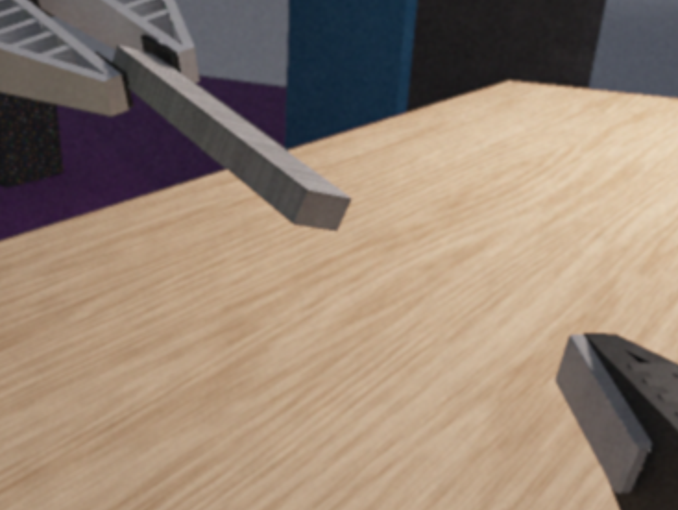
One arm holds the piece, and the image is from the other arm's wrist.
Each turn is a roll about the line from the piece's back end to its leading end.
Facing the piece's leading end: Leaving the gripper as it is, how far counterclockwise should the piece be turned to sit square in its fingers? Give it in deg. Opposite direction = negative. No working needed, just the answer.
31
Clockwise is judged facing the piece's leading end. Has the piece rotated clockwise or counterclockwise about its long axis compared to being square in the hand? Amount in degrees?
clockwise, 31°
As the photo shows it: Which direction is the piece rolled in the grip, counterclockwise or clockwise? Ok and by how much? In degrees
clockwise, 31°
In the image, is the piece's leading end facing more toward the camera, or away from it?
toward
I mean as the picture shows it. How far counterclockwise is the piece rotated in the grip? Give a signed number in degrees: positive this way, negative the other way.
-31
